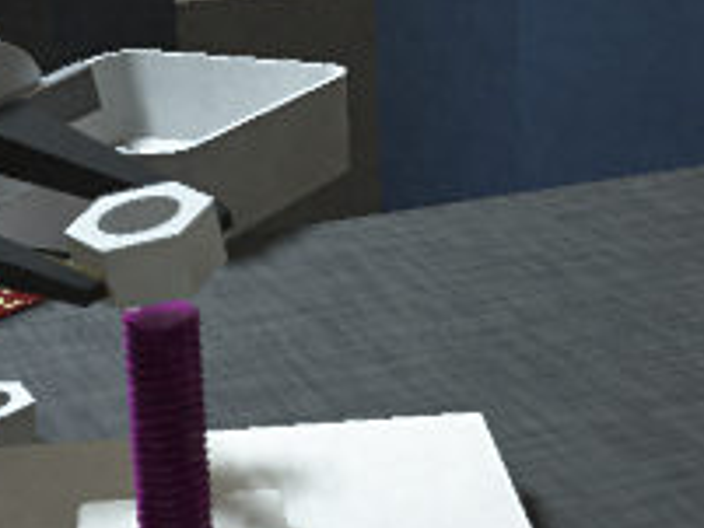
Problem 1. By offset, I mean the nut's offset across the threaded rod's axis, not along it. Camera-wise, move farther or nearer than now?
Farther
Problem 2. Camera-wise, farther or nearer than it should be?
Nearer
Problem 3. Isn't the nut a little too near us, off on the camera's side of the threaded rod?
Yes
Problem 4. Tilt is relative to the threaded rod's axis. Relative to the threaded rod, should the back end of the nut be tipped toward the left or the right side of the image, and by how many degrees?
Toward the right side, 10 degrees
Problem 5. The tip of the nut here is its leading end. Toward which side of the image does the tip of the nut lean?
Right
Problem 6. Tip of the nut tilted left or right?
Right
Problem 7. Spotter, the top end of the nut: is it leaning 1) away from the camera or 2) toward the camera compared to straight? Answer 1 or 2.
2
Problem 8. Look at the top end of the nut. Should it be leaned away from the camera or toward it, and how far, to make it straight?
Away from the camera, 7 degrees
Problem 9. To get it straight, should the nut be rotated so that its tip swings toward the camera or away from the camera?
Toward the camera
